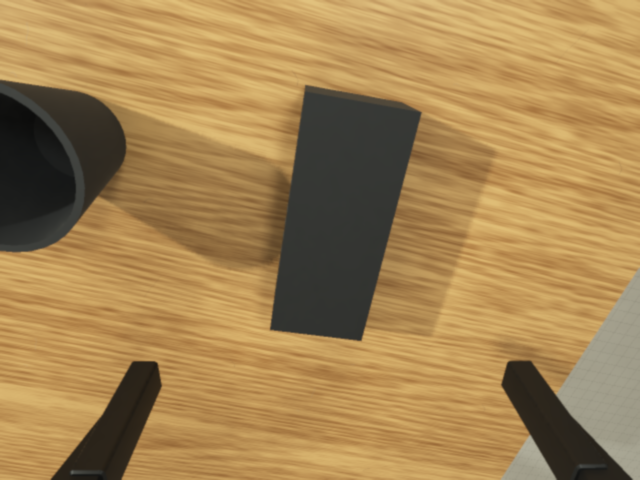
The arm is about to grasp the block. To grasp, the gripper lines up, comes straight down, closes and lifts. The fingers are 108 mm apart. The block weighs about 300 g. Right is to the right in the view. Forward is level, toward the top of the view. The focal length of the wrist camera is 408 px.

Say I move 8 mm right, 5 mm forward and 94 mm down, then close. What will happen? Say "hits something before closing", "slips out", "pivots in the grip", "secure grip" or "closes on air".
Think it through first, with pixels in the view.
Open fingertips: [233, 236] and [440, 238]
Their height above the table: 48 mm
Way in: clear.
Between the pads: nothing. They close 3 mm short of it.
Answer: closes on air

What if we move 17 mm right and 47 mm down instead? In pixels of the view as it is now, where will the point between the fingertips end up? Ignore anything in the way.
[368, 293]

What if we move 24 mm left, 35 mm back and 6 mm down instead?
[266, 437]

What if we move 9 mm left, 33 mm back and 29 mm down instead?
[306, 386]

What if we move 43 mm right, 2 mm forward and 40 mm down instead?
[433, 296]
